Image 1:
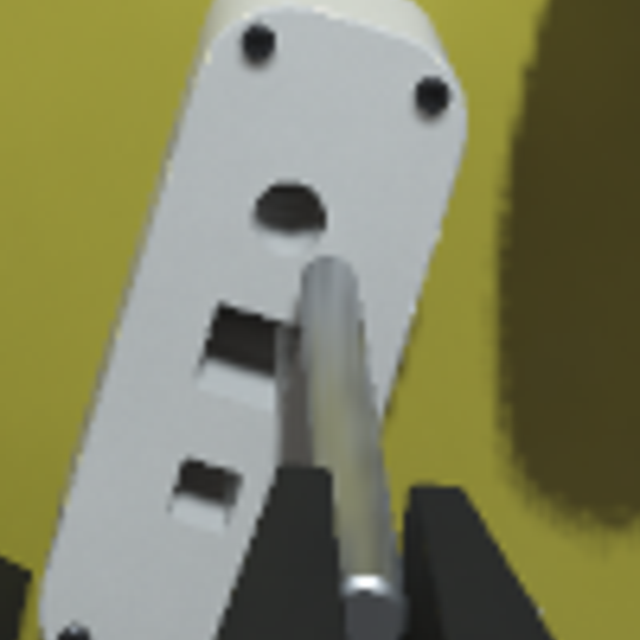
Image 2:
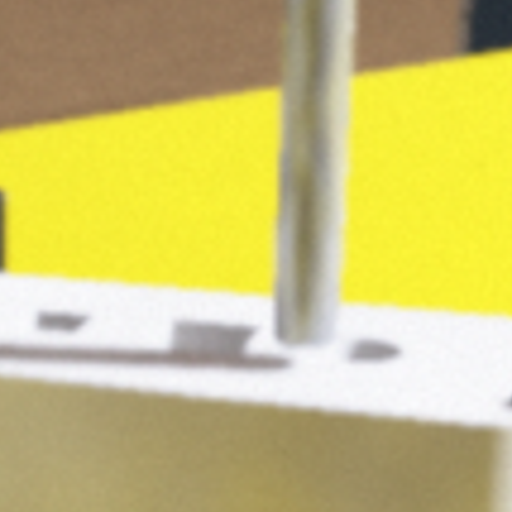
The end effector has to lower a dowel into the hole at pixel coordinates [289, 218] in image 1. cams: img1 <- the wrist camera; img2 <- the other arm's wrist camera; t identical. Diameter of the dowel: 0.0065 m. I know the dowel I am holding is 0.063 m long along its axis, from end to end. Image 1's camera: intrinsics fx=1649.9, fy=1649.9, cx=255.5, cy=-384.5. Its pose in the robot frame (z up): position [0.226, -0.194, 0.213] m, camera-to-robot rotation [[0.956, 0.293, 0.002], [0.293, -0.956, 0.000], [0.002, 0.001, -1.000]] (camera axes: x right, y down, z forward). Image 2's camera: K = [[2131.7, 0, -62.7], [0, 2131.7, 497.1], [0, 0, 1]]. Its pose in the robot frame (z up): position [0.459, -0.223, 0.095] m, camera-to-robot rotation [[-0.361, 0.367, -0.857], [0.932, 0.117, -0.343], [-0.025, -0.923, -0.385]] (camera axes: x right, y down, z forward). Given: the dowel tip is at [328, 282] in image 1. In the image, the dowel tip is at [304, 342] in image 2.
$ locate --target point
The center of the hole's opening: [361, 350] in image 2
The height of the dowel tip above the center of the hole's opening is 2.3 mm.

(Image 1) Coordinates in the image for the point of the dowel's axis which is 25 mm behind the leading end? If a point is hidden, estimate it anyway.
[339, 385]
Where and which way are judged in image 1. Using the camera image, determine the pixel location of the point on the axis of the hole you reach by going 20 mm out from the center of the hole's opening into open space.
[293, 290]
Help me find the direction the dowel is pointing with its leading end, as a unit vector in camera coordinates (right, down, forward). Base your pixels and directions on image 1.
[0.00, 0.00, 1.00]
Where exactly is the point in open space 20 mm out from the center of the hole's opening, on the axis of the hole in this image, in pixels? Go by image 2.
[372, 158]
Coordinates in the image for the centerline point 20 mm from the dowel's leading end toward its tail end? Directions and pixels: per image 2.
[312, 145]
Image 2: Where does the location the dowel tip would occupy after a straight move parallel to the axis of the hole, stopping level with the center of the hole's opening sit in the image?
[303, 364]
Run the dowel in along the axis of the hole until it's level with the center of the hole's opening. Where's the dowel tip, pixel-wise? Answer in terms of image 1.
[327, 273]
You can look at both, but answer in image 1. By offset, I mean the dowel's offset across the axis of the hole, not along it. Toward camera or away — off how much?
6.6 mm away from the camera.
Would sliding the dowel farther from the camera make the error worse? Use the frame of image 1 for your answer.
Yes
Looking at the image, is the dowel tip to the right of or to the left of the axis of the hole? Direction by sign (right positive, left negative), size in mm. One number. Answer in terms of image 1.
3.8
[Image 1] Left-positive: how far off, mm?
-3.8 mm
